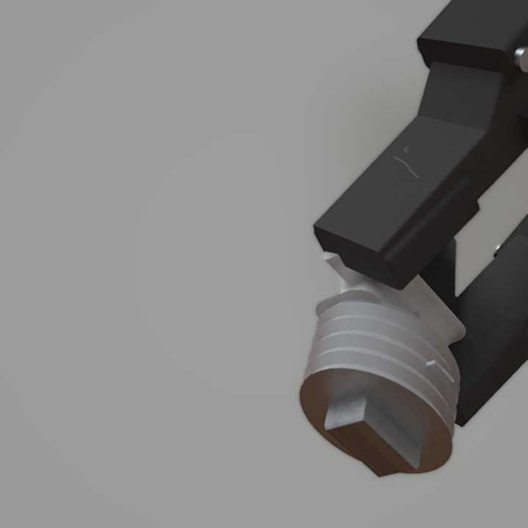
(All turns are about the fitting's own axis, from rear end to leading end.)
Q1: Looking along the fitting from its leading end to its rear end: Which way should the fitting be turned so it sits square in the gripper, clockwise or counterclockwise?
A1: Clockwise
